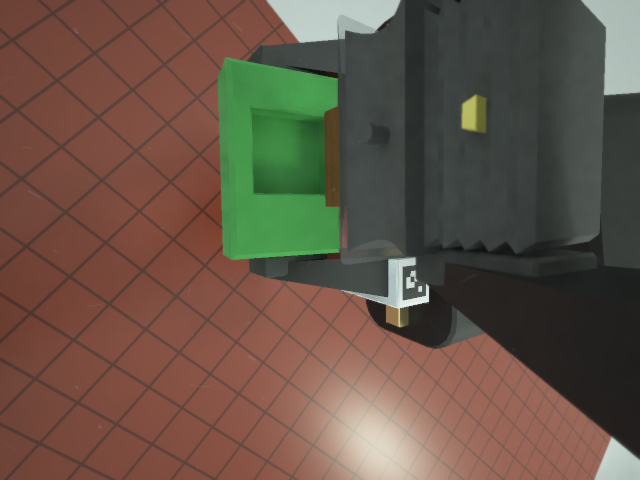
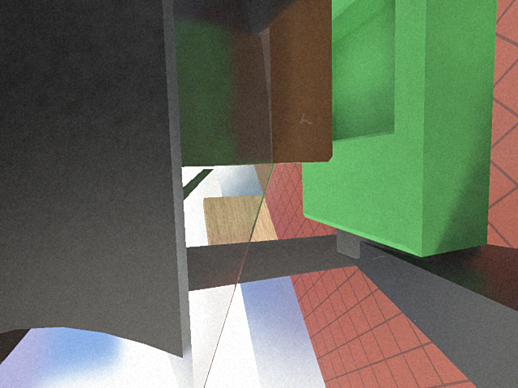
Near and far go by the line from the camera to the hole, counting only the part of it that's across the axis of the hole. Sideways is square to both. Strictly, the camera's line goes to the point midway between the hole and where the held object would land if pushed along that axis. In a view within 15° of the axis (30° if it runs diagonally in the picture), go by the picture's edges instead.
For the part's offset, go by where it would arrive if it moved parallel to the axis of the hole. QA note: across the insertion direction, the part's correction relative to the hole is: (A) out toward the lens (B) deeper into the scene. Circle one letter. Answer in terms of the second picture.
B
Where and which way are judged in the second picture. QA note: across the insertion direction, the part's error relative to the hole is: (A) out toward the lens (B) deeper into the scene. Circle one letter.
A
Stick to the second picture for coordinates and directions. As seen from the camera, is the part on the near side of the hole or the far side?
near
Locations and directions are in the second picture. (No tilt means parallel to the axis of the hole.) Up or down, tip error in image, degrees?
Down 4°
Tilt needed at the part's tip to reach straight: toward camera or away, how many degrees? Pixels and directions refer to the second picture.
Toward, 10°
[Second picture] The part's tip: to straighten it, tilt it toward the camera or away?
Toward, by 10°.
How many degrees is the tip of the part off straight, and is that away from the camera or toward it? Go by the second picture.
10°, away from the camera
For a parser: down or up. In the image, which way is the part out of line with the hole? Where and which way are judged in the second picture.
down
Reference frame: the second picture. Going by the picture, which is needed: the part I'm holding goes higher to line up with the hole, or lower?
higher
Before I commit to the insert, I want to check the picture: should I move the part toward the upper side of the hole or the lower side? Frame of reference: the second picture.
Move it toward the upper side in the picture.
